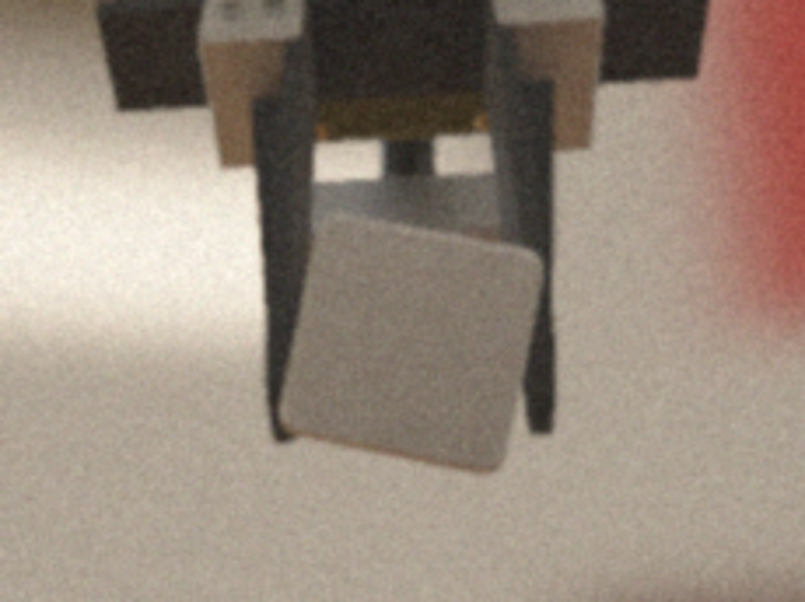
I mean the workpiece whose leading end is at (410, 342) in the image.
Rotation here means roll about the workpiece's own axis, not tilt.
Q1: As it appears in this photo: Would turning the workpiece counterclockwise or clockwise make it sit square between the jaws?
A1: counterclockwise

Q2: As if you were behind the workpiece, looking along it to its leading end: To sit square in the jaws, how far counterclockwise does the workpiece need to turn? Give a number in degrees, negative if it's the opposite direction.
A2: -13

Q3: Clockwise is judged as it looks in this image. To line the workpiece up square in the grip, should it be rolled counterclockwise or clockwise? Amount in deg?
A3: 13 degrees counterclockwise

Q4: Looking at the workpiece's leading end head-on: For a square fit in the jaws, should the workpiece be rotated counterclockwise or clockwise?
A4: counterclockwise
